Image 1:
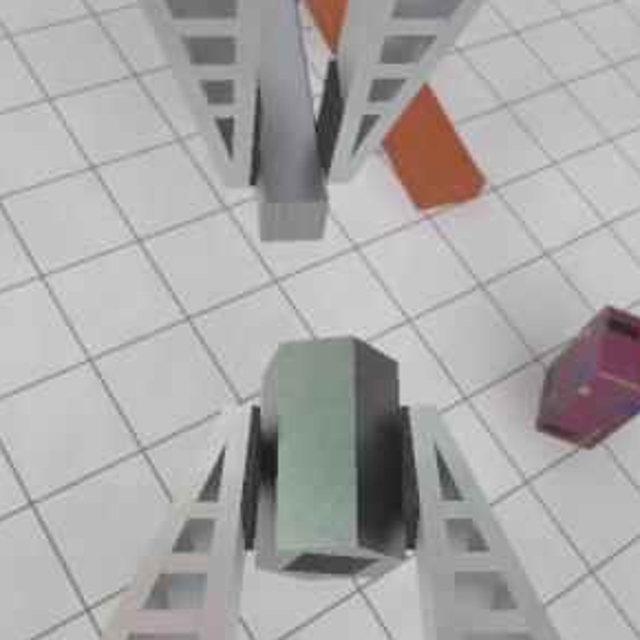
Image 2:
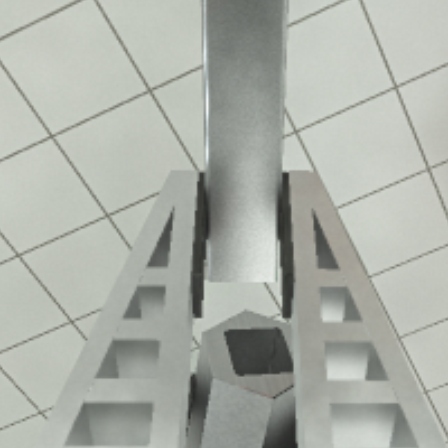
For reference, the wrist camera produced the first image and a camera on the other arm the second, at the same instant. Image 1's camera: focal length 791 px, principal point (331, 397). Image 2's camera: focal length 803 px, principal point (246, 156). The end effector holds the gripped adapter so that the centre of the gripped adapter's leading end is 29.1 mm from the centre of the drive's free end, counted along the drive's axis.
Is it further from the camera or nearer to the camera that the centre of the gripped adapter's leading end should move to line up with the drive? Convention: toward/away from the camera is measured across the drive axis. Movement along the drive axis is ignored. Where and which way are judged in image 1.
Nearer
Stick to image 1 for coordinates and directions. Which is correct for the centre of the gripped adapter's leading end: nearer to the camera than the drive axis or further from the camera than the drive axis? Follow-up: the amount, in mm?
Further, 5 mm
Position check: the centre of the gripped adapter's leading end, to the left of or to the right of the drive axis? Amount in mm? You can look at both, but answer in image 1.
Right, 3 mm
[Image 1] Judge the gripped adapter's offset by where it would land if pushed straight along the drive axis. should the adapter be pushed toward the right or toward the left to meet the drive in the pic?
toward the left
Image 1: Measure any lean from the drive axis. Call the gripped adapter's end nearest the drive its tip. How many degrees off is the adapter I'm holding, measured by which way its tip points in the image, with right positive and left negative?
8°
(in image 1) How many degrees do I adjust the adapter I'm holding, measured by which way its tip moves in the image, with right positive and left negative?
-8°
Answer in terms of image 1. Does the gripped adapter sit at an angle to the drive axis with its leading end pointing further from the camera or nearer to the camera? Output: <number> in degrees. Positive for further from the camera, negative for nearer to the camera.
3
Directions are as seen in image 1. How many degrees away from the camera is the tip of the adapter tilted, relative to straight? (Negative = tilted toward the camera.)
3°
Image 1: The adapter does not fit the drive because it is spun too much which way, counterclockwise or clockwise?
clockwise
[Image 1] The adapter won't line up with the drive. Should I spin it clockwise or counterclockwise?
Spin it 12° counterclockwise.
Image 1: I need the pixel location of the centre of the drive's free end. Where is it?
(294, 222)
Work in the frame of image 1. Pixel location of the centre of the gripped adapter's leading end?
(329, 366)
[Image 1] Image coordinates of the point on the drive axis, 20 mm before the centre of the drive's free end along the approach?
(306, 312)
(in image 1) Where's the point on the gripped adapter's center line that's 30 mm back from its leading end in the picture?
(329, 523)
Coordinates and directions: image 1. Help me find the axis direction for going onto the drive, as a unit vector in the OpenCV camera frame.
[-0.14, -0.92, 0.38]
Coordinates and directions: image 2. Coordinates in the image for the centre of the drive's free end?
(242, 259)
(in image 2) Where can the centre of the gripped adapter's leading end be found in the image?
(259, 350)
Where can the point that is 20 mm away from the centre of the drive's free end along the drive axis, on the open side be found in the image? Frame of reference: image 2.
(242, 336)
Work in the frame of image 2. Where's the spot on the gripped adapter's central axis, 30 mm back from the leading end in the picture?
(238, 444)
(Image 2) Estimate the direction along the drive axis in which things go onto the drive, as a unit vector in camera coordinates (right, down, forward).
[0.01, -0.84, -0.55]
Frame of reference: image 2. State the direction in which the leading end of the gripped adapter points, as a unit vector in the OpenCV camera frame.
[0.15, -0.84, -0.52]
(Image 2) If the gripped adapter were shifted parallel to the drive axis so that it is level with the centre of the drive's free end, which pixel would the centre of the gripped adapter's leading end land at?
(261, 243)
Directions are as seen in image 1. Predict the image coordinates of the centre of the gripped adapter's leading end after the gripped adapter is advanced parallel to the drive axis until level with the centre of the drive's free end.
(309, 235)
